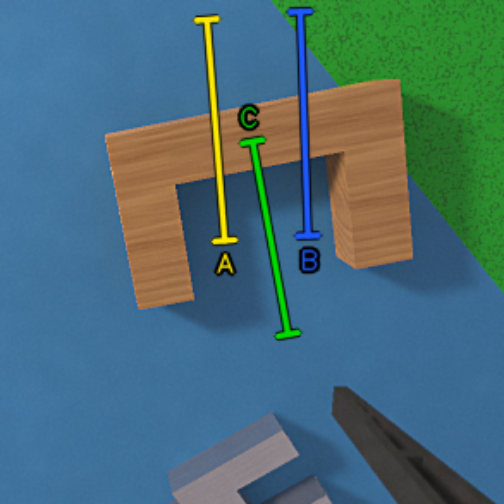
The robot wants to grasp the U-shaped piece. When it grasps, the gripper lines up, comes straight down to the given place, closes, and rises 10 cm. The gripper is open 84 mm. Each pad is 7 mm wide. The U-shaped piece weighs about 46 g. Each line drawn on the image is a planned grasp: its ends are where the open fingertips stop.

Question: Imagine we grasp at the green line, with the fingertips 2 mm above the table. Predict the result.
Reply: A finger hits the U-shaped piece on the way in.
